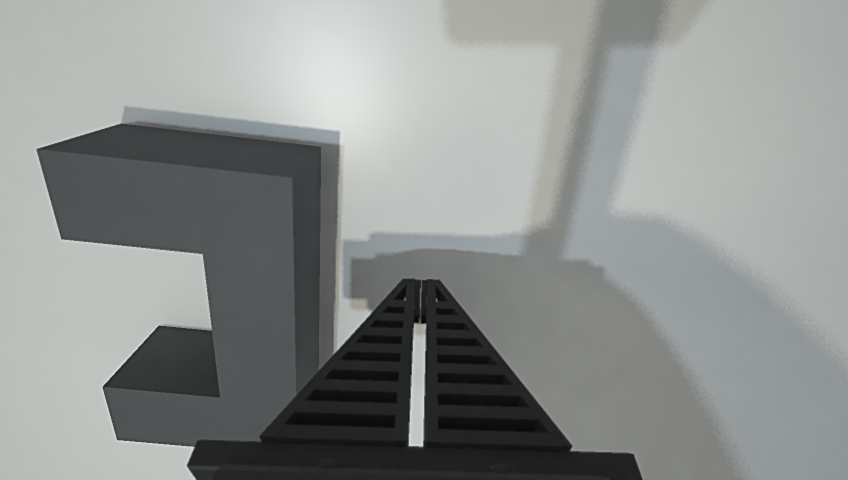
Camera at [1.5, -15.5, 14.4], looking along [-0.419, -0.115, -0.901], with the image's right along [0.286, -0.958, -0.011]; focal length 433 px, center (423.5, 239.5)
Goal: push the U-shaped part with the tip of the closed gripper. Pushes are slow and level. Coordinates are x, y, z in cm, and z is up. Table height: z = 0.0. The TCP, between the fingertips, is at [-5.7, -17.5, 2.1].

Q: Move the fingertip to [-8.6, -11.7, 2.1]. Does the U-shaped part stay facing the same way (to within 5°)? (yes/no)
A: yes

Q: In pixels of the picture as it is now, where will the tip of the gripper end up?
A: [235, 308]

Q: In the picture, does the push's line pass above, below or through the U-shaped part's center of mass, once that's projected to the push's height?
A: Through it

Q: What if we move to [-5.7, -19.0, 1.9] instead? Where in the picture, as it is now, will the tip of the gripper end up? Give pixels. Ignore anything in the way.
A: [464, 291]

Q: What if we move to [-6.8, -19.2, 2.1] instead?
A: [460, 321]

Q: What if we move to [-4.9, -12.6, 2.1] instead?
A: [277, 220]
